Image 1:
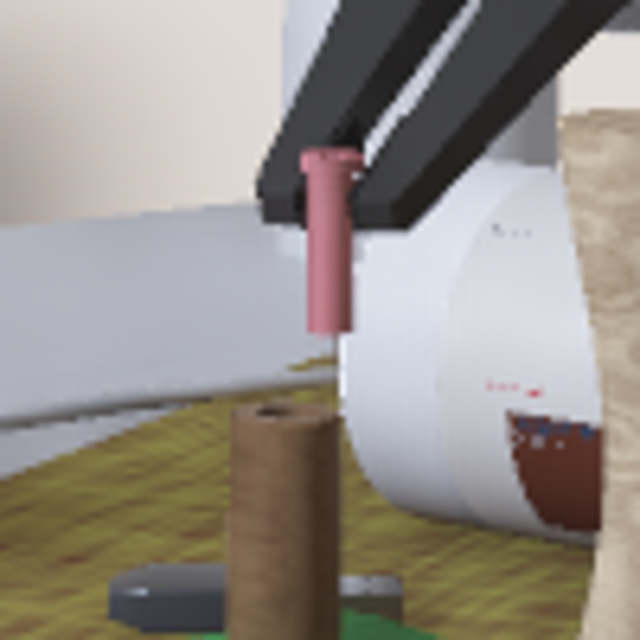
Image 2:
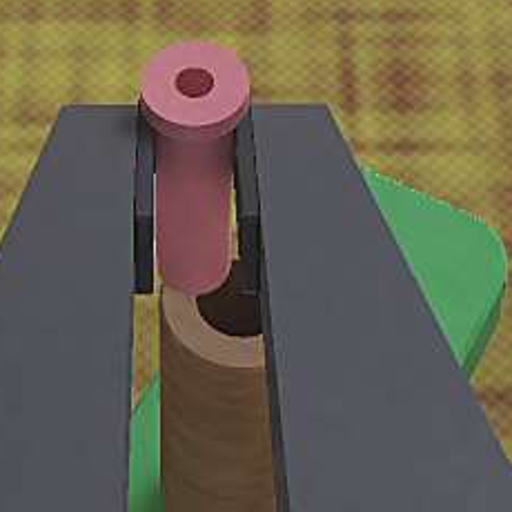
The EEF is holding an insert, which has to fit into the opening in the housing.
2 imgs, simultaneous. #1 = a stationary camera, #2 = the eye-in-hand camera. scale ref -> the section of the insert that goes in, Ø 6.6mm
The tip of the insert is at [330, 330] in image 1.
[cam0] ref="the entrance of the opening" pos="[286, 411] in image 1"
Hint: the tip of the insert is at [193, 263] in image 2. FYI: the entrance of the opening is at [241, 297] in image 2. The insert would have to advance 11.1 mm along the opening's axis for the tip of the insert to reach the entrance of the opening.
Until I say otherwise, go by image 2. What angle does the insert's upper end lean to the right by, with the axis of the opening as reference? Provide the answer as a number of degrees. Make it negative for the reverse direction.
0.0

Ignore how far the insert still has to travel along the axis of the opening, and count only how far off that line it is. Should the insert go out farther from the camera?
Yes

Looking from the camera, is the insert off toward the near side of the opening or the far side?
Near side

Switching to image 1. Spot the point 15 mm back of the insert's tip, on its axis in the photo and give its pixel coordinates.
[331, 223]

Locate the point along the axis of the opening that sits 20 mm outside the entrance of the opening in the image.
[287, 269]

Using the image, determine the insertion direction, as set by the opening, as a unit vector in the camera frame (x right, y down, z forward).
[-0.03, 0.98, 0.18]

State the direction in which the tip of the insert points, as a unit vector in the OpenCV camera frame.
[-0.03, 0.98, 0.18]

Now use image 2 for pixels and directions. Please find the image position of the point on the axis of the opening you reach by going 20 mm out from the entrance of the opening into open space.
[245, 163]

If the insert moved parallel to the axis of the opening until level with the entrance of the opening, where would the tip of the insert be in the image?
[193, 335]

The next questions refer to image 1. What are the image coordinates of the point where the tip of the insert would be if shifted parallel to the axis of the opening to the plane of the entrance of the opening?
[329, 409]

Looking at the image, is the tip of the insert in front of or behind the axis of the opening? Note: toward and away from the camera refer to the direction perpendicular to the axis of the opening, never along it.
Behind

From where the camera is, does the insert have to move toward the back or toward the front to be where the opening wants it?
front
